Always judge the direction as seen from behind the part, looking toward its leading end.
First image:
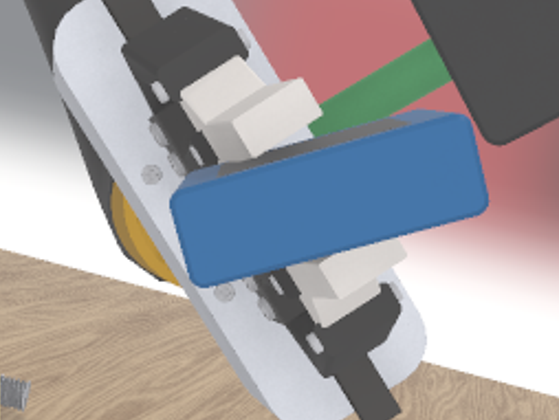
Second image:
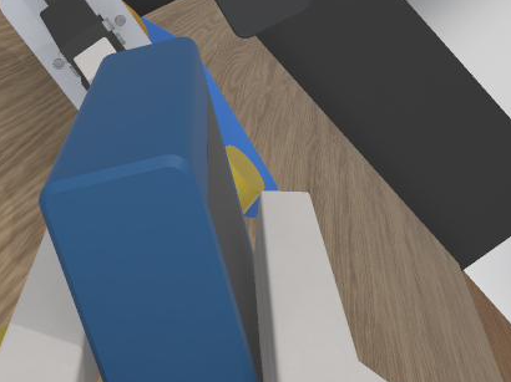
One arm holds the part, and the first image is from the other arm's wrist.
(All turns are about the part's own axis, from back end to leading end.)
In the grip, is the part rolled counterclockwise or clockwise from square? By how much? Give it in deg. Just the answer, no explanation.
Counterclockwise, 17°

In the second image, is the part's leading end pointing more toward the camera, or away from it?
Away
